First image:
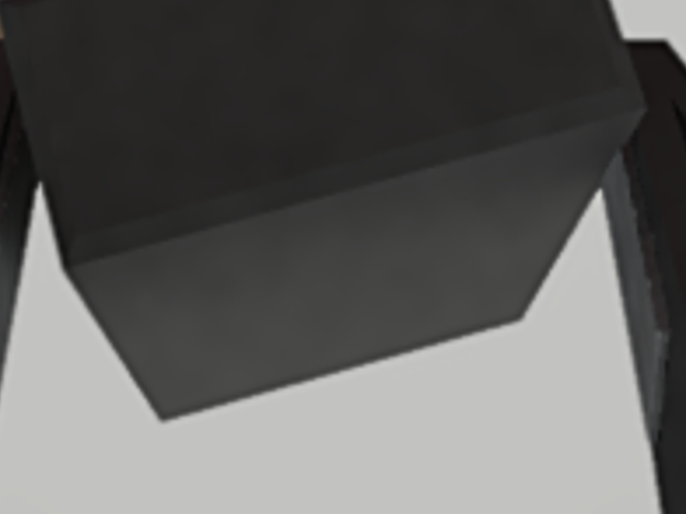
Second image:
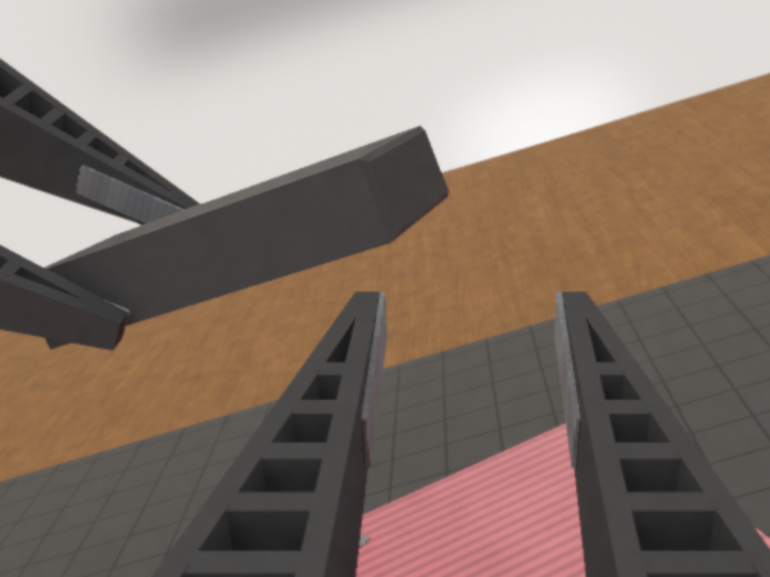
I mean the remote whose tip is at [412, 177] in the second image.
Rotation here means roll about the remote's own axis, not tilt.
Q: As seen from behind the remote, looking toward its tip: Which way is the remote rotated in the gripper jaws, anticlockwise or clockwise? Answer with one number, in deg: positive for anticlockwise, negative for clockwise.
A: 15.7
